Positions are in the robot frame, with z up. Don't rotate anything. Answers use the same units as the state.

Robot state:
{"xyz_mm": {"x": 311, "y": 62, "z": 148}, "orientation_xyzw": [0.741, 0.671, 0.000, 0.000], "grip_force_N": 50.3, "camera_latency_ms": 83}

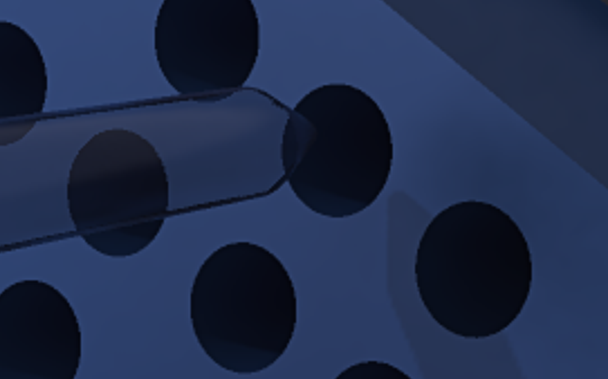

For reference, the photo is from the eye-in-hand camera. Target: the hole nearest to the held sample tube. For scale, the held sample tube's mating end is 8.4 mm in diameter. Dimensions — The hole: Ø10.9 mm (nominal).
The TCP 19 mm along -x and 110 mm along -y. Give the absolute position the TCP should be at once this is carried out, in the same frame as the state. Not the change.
{"x": 292, "y": -48, "z": 148}
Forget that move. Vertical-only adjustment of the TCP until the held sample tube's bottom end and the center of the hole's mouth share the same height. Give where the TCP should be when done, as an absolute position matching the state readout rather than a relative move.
{"x": 311, "y": 62, "z": 140}
